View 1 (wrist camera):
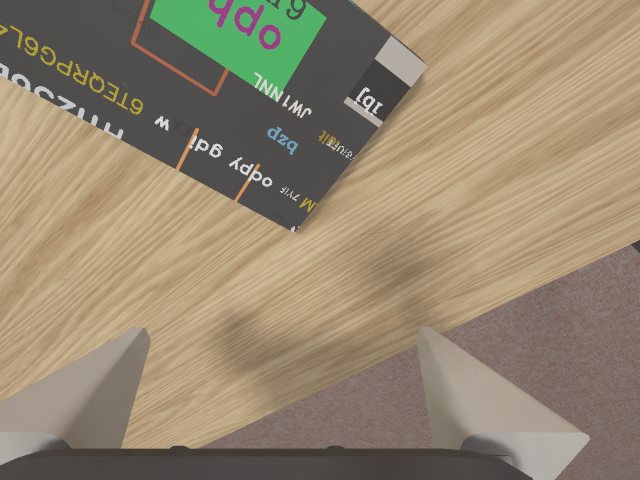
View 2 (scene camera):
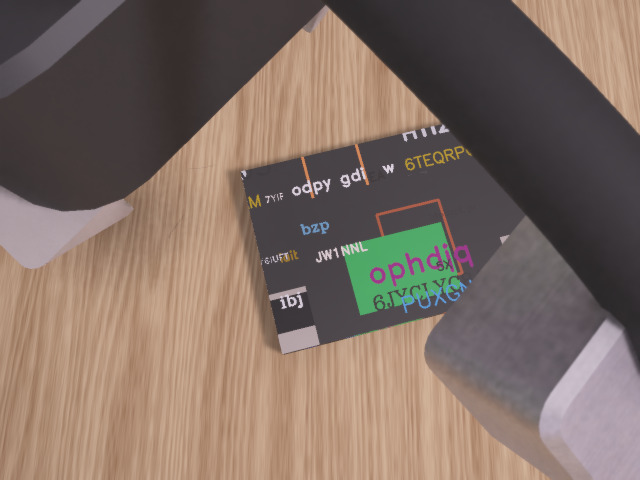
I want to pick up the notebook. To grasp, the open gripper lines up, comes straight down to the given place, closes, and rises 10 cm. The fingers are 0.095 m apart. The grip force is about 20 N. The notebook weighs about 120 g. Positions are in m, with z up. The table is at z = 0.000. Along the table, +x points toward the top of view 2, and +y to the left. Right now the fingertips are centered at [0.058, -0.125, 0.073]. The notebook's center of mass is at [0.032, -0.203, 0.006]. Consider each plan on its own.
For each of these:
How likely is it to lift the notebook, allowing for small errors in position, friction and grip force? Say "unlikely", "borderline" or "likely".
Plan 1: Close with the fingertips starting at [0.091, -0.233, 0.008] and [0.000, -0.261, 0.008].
borderline
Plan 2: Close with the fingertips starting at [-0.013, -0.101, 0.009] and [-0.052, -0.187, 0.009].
unlikely
